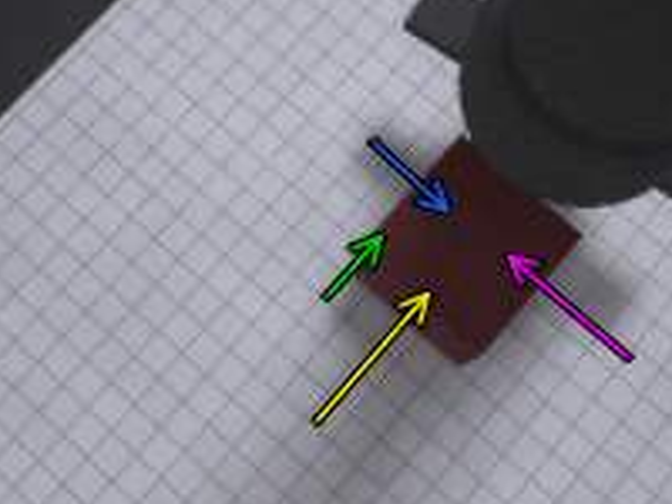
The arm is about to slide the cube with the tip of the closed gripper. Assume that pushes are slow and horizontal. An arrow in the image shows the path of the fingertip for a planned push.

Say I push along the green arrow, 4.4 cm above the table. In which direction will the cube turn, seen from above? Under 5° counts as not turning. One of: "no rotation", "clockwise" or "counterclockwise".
clockwise
